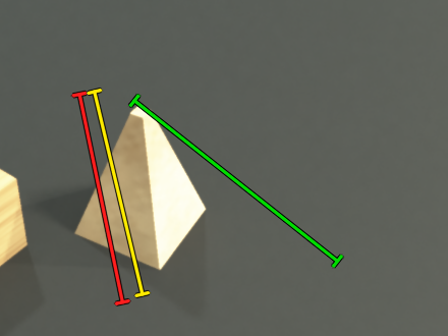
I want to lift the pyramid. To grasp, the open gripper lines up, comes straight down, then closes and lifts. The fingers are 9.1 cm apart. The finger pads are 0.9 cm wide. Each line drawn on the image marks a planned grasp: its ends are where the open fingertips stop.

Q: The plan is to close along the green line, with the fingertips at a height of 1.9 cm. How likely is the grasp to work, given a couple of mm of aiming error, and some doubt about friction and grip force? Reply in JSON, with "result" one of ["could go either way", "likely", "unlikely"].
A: {"result": "unlikely"}
